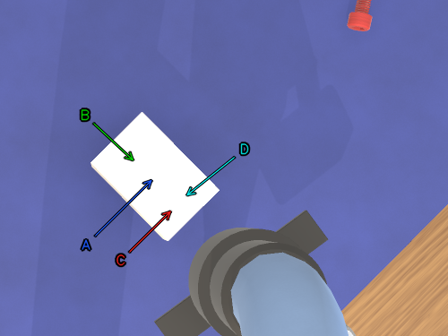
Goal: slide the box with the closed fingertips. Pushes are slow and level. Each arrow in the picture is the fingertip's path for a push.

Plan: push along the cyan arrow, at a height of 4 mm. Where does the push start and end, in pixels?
From (234, 157) to (187, 194)

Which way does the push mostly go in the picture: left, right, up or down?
left

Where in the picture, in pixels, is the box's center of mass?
(153, 177)

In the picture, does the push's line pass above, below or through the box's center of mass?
Below it

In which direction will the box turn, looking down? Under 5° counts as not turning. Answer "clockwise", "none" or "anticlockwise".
clockwise
